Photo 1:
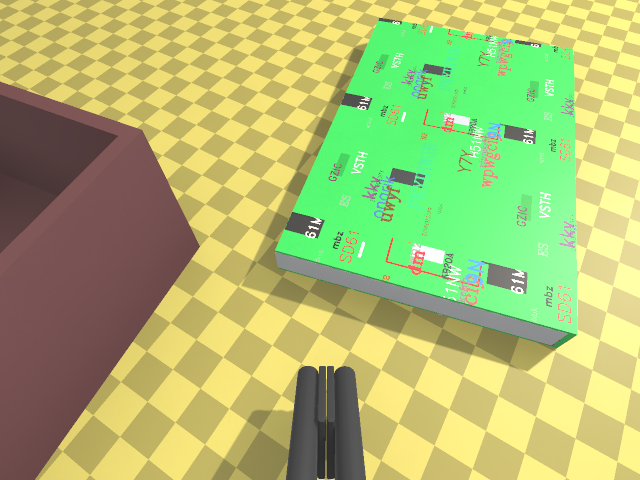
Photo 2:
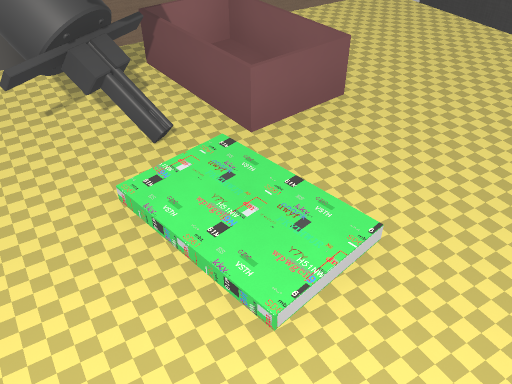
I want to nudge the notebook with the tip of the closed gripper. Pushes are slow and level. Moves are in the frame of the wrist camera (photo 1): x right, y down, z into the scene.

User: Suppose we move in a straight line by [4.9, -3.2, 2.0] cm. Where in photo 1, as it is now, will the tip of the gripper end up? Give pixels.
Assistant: [479, 269]

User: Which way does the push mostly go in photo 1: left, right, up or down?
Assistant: right

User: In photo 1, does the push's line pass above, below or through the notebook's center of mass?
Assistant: Below it

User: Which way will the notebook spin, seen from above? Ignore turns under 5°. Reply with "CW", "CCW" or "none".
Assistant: CCW
